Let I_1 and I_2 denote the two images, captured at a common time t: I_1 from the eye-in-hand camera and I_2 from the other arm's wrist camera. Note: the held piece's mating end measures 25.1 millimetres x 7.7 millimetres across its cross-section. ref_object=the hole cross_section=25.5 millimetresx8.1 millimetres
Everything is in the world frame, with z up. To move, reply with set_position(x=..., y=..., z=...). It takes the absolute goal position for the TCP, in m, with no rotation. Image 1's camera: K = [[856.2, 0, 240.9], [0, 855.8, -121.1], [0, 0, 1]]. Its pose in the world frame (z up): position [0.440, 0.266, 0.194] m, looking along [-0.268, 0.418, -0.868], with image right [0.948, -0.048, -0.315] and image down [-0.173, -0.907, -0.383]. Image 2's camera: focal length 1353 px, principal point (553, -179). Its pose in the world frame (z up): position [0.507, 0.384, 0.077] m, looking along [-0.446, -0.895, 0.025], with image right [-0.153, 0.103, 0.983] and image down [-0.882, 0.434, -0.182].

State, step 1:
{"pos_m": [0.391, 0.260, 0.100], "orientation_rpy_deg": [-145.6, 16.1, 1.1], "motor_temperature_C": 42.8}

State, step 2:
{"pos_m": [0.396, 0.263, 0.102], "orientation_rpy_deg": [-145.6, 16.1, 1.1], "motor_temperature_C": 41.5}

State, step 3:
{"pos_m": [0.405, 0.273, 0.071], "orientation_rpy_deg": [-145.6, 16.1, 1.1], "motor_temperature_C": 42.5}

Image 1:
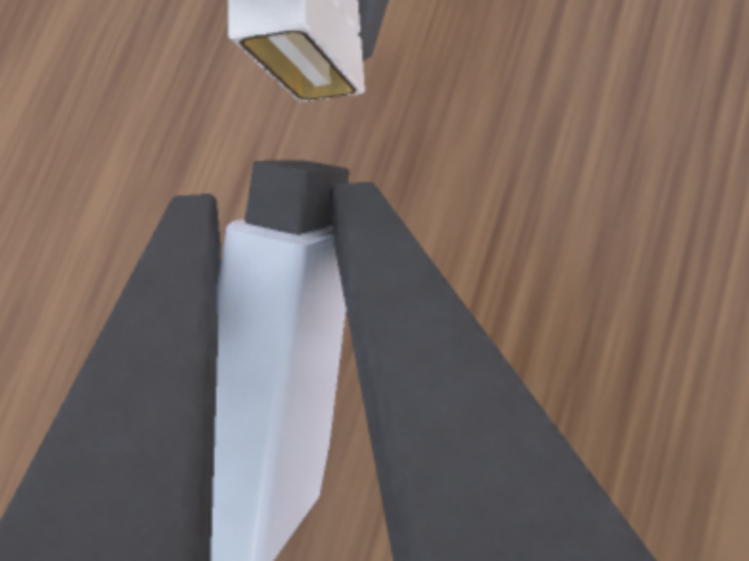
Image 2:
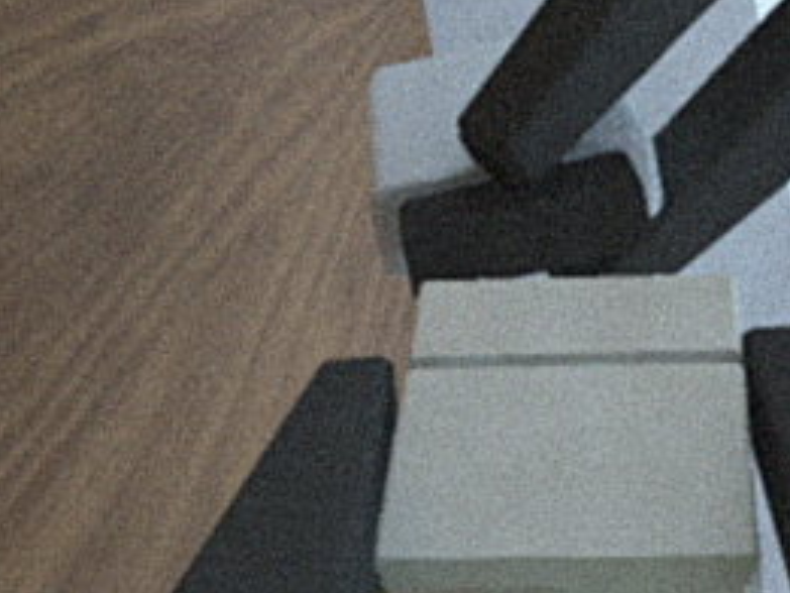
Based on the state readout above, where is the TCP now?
[0.405, 0.273, 0.071]
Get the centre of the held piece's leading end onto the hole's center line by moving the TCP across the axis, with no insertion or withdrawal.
set_position(x=0.407, y=0.274, z=0.077)
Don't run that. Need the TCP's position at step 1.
[0.391, 0.260, 0.100]
